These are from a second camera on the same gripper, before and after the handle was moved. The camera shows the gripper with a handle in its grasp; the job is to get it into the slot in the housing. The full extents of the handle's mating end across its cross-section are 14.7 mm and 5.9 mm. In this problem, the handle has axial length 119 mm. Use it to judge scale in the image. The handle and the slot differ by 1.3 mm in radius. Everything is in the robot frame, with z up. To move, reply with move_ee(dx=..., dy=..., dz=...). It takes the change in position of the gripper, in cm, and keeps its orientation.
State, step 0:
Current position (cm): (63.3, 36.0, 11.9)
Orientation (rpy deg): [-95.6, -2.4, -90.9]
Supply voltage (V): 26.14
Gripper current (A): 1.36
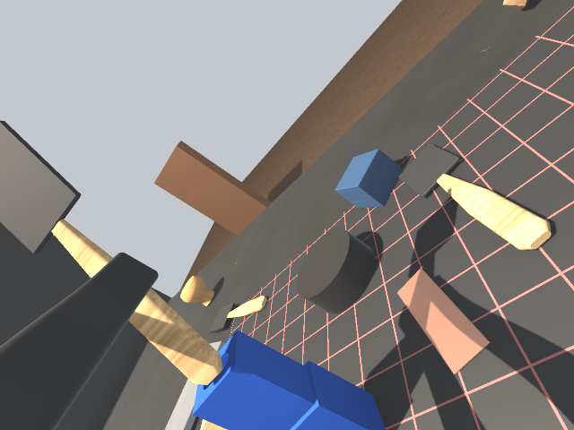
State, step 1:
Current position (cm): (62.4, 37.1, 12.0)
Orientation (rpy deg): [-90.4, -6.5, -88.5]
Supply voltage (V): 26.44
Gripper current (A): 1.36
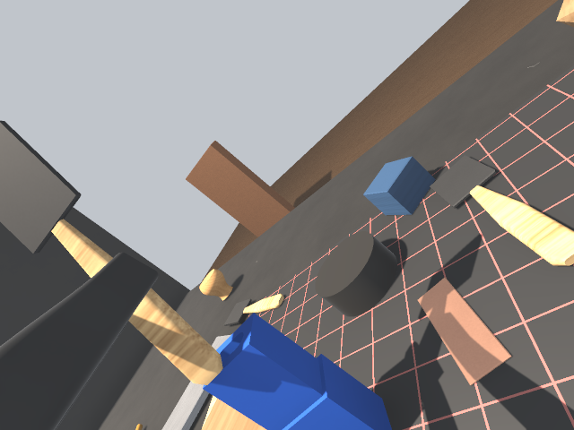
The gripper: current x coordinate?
62.4 cm
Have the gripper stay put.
move_ee(dx=0.0, dy=0.0, dz=0.0)
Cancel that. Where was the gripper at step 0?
(63.3, 36.0, 11.9)
